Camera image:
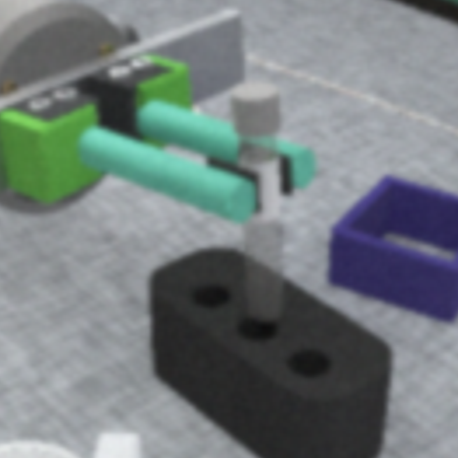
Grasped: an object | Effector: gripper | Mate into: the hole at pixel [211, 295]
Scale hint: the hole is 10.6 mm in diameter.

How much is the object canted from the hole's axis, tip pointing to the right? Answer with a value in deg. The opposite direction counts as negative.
4
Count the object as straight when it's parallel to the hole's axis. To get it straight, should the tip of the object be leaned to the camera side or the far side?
Lean it 2° to the far side.
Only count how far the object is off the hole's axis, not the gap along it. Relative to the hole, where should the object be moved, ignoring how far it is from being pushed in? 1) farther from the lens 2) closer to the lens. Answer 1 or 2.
1
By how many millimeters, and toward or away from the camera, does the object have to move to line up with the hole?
10.7 mm away from the camera.
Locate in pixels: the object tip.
[266, 320]
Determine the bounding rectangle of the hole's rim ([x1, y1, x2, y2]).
[190, 284, 231, 307]
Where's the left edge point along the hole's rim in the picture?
[190, 295]
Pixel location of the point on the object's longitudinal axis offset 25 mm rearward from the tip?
[262, 231]
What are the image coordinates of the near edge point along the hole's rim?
[210, 307]
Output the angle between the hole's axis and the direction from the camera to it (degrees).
56
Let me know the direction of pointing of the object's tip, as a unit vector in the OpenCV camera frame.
[0.08, 0.84, 0.54]
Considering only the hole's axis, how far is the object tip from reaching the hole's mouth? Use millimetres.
0.2 mm
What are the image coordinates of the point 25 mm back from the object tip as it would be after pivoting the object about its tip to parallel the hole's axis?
[268, 233]
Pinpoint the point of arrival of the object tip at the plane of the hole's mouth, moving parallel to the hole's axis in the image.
[266, 320]
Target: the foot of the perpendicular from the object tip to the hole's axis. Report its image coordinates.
[211, 295]
